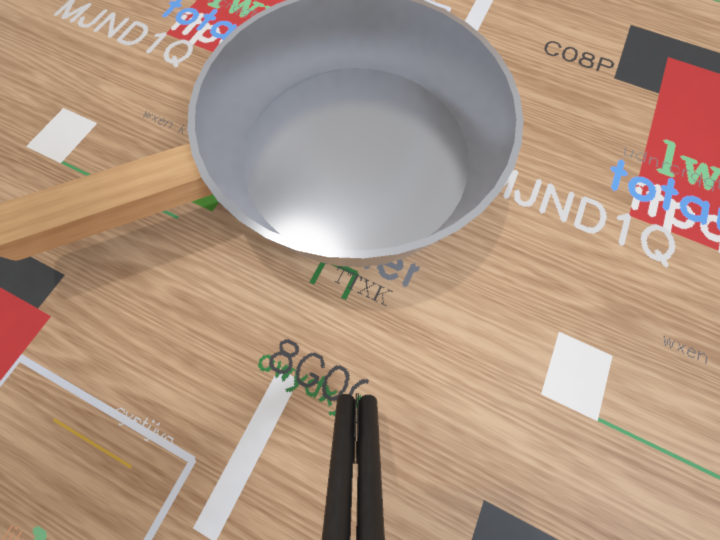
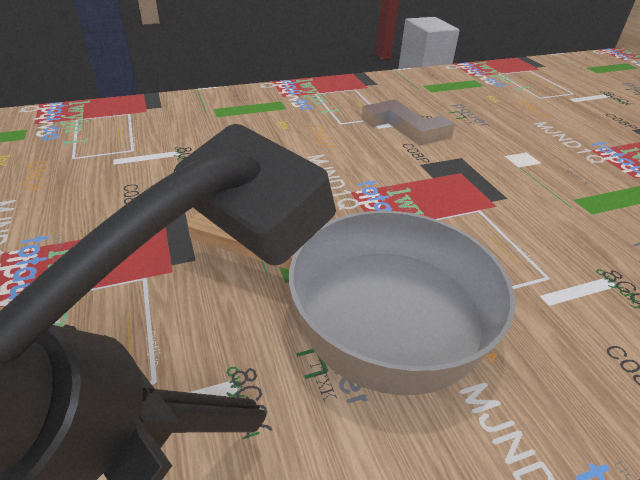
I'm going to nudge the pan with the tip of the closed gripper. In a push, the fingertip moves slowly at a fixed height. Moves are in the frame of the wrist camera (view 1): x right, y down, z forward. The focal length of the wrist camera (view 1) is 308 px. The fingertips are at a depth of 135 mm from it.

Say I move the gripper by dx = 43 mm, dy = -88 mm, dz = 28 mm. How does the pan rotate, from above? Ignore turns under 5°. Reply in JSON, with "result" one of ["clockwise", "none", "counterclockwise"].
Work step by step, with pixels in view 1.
The push goes from [356, 405] to [439, 214].
In view 1, it goes mostly up.
The center of mass is at [346, 145]. Projected to the push's height, it's at [345, 135].
The push's line passes right of the center of mass.
Pushing up, right of the center of mass, turns it counterclockwise.
Answer: {"result": "counterclockwise"}
